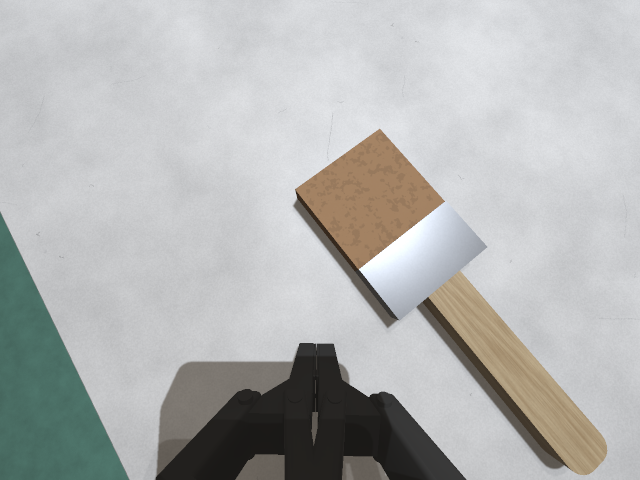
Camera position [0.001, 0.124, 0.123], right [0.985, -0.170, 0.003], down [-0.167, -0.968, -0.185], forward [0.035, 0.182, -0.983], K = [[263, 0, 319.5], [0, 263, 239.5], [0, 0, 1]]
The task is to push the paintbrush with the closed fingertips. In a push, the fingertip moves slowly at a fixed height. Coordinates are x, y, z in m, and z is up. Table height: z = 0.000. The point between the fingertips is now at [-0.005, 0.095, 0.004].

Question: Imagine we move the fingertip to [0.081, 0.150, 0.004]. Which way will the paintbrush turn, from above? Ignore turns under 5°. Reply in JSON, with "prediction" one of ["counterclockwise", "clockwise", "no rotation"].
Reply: {"prediction": "clockwise"}

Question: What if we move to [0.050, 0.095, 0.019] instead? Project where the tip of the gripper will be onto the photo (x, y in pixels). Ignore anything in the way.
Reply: [459, 343]

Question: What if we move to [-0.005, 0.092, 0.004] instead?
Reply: [317, 366]
